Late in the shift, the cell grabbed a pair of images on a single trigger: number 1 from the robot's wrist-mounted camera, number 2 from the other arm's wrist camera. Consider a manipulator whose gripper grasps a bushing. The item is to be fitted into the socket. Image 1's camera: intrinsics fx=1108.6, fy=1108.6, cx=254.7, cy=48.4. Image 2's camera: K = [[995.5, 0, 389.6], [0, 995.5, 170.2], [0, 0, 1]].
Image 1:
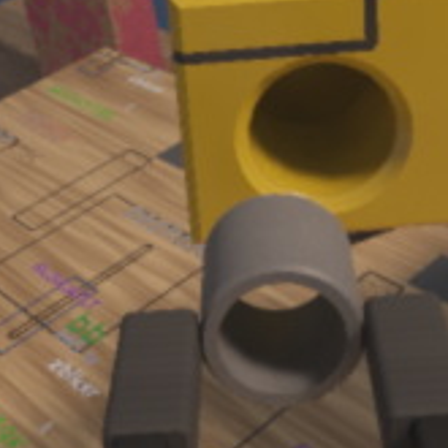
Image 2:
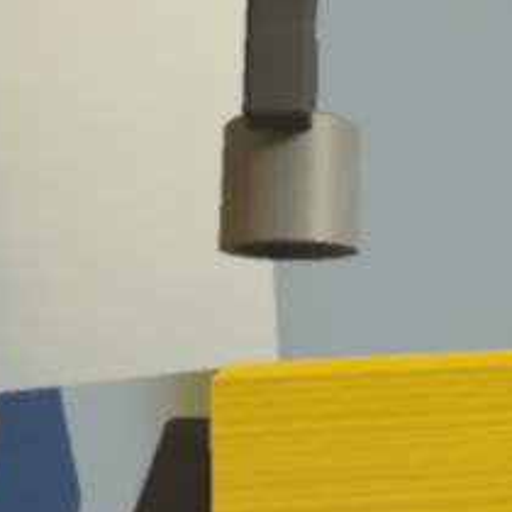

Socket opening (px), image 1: (324,137)
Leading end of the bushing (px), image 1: (277,259)
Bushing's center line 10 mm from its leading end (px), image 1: (280,302)
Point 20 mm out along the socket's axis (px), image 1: (342,211)
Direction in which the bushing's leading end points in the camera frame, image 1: [-0.02, -0.34, 0.94]
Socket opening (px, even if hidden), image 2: (362,359)
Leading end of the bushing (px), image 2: (289,251)
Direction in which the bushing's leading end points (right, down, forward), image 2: [0.00, 0.97, -0.23]
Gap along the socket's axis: 15 mm
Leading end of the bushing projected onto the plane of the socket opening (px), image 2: (292,363)
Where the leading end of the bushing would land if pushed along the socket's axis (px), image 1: (269,199)
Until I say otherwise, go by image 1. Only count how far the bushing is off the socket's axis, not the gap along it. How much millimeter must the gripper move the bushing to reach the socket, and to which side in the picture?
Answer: 9 mm to the right
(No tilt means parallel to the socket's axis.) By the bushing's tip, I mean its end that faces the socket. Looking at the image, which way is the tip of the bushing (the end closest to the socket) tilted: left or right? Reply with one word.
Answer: right
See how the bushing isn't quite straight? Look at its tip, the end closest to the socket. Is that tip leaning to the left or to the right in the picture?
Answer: Right
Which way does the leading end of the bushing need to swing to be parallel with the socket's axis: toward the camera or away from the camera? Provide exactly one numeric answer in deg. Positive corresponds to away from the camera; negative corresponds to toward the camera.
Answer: -3
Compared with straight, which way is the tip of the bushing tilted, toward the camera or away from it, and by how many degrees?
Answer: Away from the camera, 3°
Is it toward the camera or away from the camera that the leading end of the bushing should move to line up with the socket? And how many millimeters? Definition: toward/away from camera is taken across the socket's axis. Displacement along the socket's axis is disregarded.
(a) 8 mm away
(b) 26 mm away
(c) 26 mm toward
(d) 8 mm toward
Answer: d
